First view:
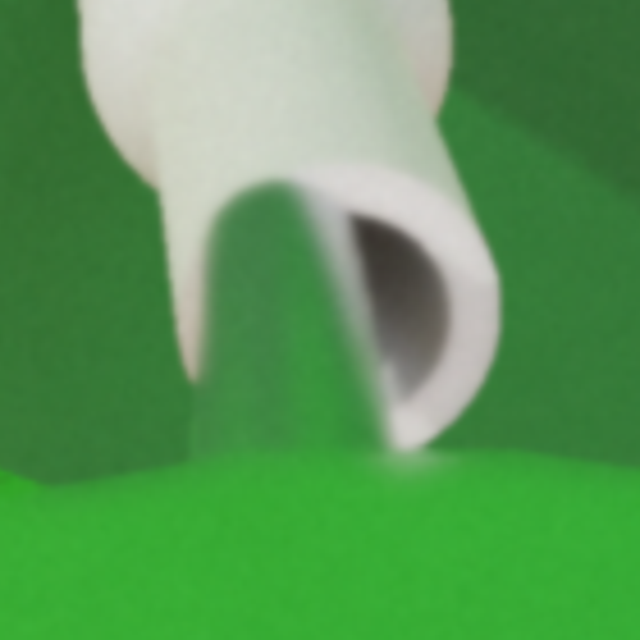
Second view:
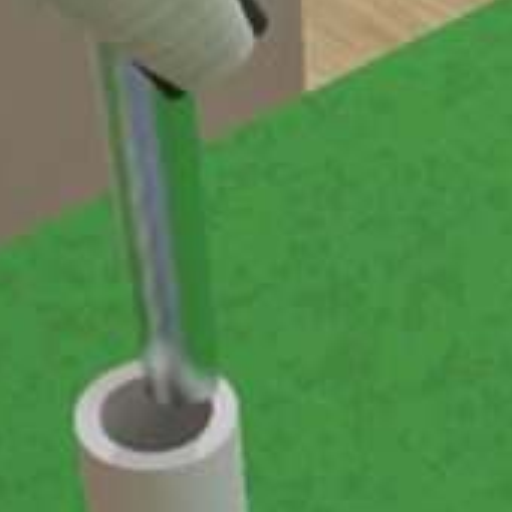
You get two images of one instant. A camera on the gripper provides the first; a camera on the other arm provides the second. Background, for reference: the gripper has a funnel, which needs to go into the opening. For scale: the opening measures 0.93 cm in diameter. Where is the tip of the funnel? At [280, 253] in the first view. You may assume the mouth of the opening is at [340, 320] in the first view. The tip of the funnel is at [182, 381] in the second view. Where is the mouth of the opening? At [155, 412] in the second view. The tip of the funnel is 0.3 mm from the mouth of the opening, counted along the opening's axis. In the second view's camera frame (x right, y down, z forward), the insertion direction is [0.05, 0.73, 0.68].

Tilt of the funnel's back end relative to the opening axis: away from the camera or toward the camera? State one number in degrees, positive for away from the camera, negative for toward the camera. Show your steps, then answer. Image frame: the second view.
If it were straight, the funnel would be seen about 48° from end-on
It's seen about 51° from end-on
Its back end leans 51 - 48 = 3° away from the camera, so its tip points toward the camera
So: 3

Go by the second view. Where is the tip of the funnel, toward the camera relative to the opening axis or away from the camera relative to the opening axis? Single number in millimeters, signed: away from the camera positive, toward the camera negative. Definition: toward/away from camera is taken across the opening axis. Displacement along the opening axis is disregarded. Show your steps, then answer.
The second view: tip at [182, 381], opening at [155, 412]
The first view: tip at [280, 253], opening at [340, 320]
Let g be the gap along the axis, d the offset away from the second view's camera, and s the offset to the right in the second view
s ≈ 2.4 mm
In the second view it looks 2.3 mm out along the axis: 0.73 g + 0.68 d - 0.01 s = 2.3
In the first view it looks -1.6 mm across the axis (right is positive): -0.9 d + 0.44 s = -1.6
Solving: g = 0.4 mm, d = 3.0 mm
So: 3.0

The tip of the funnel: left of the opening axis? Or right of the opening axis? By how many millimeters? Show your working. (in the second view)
Tip at [182, 381], opening at [155, 412]
Gap along the axis ≈ 0.3 mm
Pushed straight in, it lands at [182, 384]
Its miss has a component of 29.8 px right
Scale that way ≈ 12.42 px/mm
Offset = 29.8 / 12.42 = 2.4 mm
So: 2.4 mm right
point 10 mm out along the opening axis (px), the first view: [365, 418]
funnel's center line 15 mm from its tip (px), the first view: [290, 404]
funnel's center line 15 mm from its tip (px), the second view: [163, 232]
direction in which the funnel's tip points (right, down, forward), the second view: [0.07, 0.76, 0.65]
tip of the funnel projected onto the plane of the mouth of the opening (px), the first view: [279, 251]

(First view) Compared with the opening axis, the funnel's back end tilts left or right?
left
